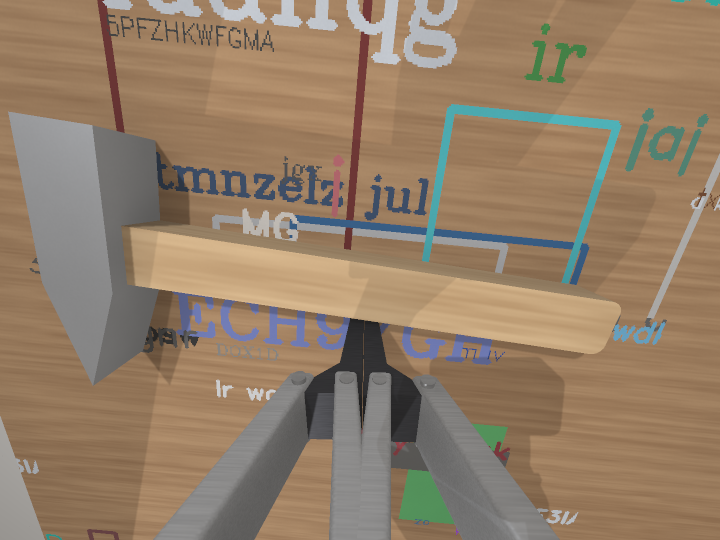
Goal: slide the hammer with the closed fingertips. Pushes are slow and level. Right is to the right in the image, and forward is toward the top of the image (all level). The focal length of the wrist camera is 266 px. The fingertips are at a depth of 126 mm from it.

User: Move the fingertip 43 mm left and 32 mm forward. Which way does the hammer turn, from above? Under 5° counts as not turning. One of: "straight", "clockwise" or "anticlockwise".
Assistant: anticlockwise
